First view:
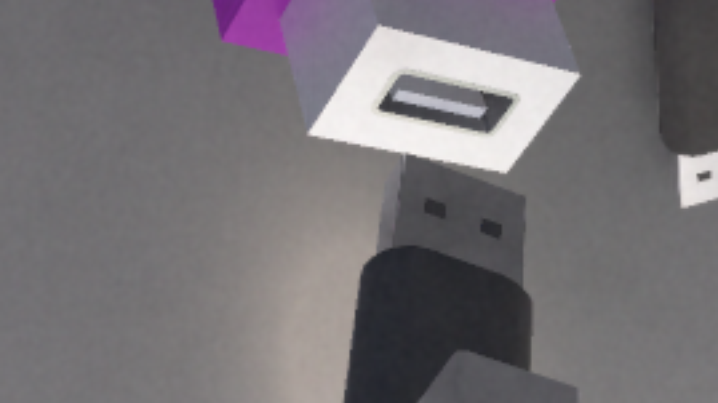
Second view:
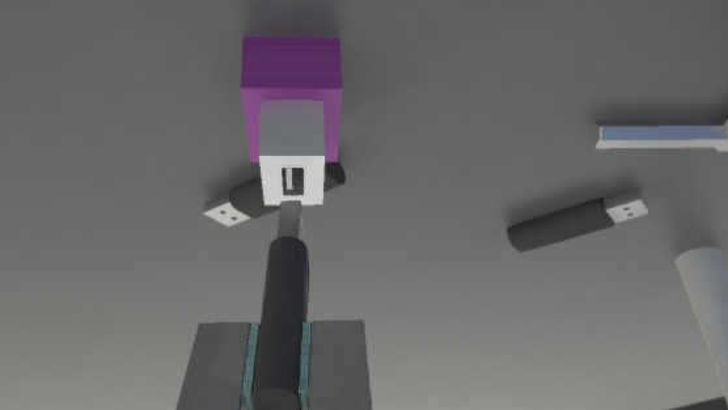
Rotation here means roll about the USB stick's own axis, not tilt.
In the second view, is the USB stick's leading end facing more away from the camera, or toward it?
Away
